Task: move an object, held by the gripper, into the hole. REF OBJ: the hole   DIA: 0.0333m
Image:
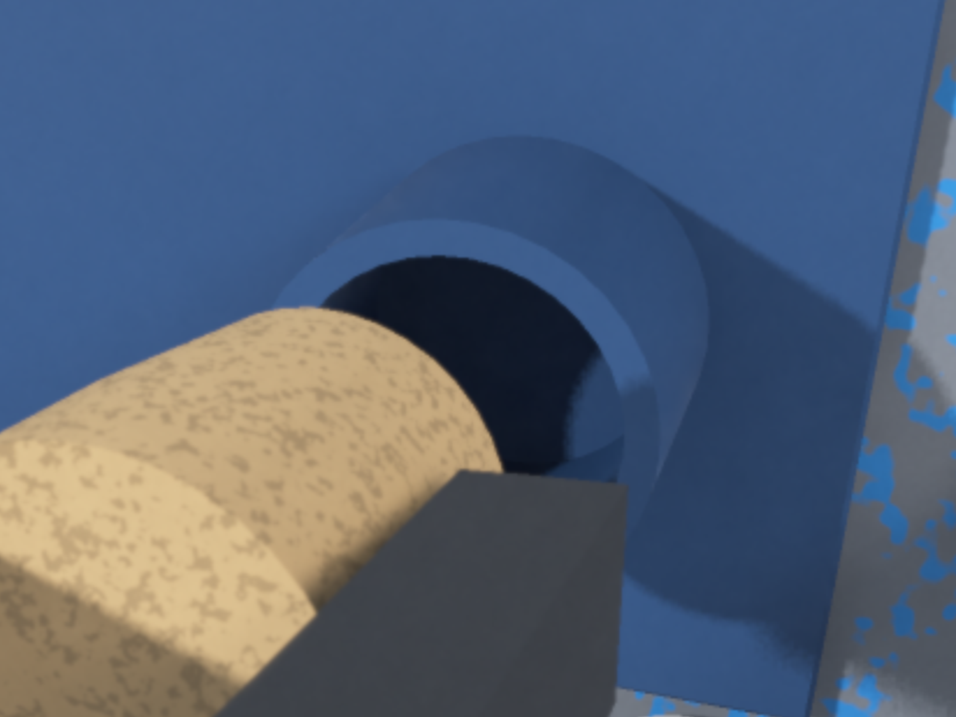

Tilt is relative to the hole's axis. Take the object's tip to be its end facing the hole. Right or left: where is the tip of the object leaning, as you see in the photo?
right
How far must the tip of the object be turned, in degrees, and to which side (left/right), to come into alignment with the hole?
9 degrees, left
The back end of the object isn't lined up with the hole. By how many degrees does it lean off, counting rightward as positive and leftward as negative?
-9°
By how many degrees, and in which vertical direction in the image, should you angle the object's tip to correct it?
3° down
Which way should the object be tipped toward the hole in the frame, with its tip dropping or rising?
dropping
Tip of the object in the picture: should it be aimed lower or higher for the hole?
lower
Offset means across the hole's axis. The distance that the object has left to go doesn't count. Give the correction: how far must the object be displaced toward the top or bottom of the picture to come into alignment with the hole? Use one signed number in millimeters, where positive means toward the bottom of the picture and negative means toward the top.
+9 mm
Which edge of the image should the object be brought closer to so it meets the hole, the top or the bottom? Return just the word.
bottom
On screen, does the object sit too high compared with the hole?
Yes
